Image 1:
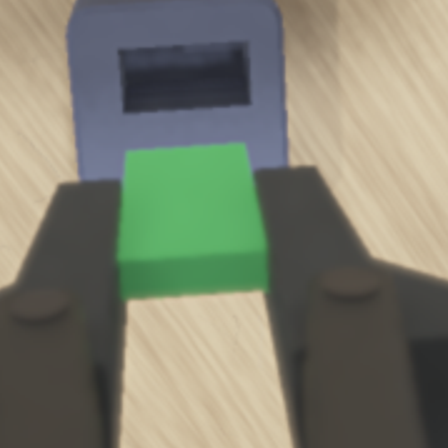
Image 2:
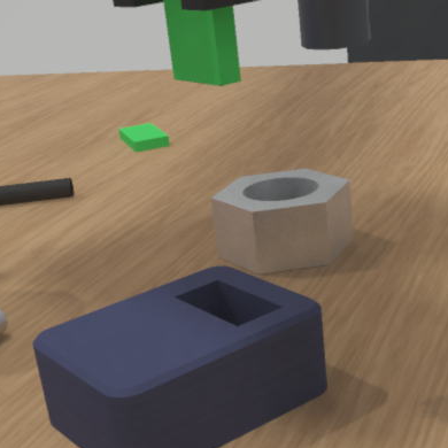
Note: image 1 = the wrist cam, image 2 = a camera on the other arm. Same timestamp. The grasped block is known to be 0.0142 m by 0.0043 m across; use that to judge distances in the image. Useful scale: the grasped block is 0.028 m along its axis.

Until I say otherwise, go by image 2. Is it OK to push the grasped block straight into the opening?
Yes. It's lined up and straight, so slide it straight in.
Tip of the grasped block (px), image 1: (186, 163)
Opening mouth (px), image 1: (185, 77)
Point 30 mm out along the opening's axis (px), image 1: (191, 145)
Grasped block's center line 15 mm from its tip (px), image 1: (190, 216)
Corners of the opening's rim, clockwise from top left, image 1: (117, 49), (248, 40), (252, 105), (123, 114)
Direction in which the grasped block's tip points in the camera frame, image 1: [-0.03, -0.22, 0.98]
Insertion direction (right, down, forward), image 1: [-0.03, -0.22, 0.98]
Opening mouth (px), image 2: (227, 301)
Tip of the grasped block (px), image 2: (206, 80)
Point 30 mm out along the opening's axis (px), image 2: (207, 148)
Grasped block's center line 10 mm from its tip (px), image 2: (199, 21)
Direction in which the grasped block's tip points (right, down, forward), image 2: [0.10, 0.91, 0.41]
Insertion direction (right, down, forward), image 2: [0.10, 0.91, 0.41]
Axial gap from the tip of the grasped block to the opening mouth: 41.4 mm
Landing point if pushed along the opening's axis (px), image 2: (232, 297)
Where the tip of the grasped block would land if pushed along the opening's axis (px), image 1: (179, 65)

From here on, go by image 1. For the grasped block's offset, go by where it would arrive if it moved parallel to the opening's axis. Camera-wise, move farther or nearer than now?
Farther

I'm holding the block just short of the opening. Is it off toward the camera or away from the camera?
It's off toward the camera.

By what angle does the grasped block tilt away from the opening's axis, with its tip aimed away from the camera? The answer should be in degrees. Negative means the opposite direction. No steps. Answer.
0
